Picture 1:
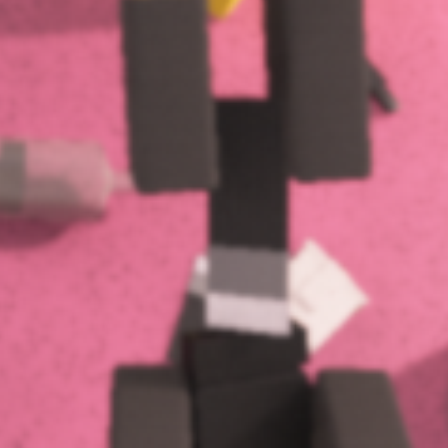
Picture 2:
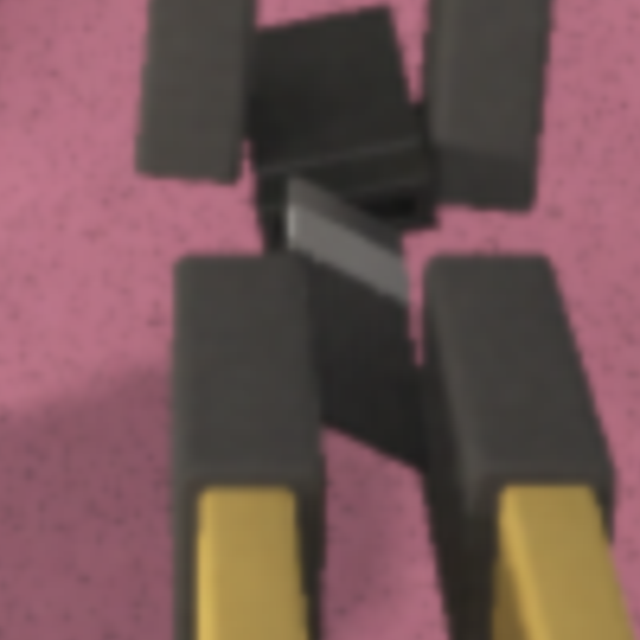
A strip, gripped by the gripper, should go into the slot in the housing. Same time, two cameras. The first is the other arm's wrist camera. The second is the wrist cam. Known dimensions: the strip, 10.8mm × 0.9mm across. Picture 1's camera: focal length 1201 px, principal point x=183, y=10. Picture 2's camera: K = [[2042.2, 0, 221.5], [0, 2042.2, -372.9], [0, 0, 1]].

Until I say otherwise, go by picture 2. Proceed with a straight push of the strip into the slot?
Not yet. Tilt the strip's back end 3° right, pivoting on its tip. Turn it 42° counterclockwise, as seen from its back end. Move the strip 1.5 mm away from the camera. Then slide it straight in.

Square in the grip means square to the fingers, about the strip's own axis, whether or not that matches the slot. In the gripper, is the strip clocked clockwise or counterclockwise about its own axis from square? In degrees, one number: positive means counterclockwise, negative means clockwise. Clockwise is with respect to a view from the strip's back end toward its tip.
-29
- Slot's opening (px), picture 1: x=244, y=328
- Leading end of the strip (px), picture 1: x=248, y=328
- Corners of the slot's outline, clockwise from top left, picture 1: x=197, y=333, x=284, y=320, x=289, y=323, x=202, y=337
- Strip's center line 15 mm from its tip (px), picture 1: x=247, y=208
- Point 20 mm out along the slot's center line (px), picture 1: x=235, y=170
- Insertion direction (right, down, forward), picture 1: [0.05, 1.00, 0.03]
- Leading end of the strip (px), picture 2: x=345, y=208
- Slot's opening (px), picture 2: x=348, y=220
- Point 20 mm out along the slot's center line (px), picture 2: x=372, y=372
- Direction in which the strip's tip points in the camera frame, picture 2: [0.01, -0.30, 0.95]
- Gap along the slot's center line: 0.4 mm
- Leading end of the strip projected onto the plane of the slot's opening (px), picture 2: x=345, y=205
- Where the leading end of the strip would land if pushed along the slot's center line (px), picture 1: x=248, y=331
